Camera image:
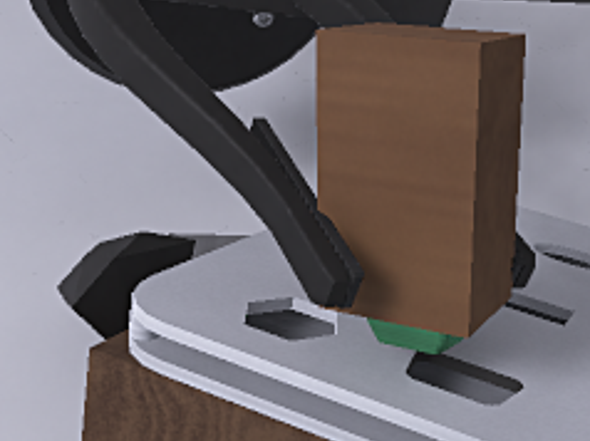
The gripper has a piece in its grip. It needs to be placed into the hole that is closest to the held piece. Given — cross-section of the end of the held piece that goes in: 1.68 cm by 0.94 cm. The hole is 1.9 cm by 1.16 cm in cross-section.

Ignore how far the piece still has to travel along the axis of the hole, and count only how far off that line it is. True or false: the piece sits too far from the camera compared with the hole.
True

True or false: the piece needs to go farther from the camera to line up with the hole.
False

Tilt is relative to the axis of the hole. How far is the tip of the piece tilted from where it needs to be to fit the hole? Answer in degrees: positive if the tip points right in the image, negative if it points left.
+9.0°

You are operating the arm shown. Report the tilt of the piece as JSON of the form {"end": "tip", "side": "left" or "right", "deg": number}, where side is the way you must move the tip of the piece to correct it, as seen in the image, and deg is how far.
{"end": "tip", "side": "left", "deg": 9.0}

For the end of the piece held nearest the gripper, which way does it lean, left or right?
left

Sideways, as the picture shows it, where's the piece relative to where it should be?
Too far left

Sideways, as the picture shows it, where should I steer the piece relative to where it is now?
Further right
